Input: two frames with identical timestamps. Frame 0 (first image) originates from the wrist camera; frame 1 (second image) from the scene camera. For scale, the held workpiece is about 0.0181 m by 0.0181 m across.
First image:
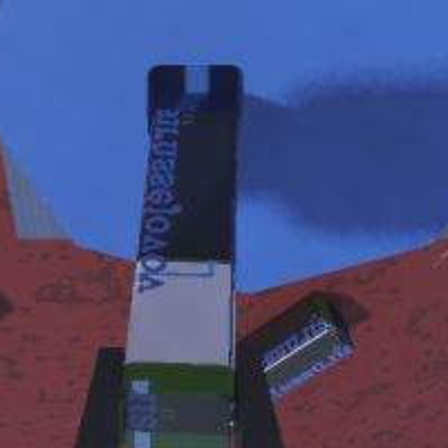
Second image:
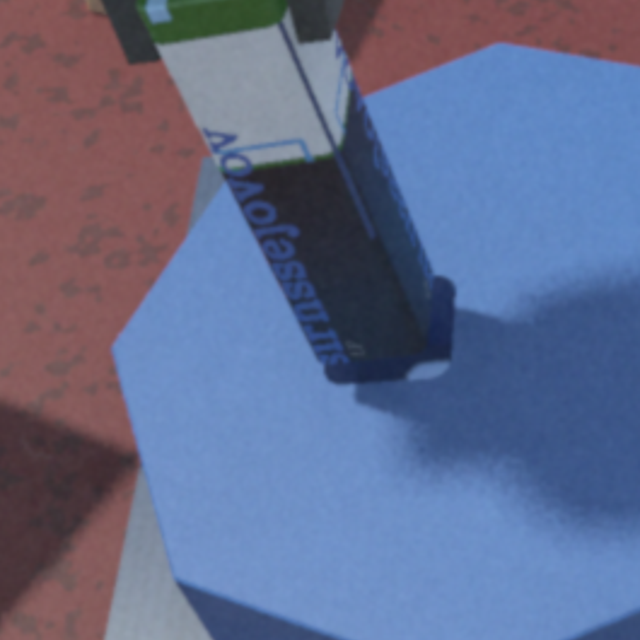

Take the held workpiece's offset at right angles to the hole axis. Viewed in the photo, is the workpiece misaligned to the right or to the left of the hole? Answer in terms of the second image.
Left
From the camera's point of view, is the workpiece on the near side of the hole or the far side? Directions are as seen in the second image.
The near side.
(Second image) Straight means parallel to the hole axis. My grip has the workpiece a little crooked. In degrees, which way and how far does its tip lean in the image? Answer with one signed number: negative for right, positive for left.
-2°
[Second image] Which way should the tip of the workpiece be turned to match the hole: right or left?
Left
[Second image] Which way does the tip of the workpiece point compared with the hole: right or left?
Right
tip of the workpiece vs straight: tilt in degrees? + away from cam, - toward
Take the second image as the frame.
-2°
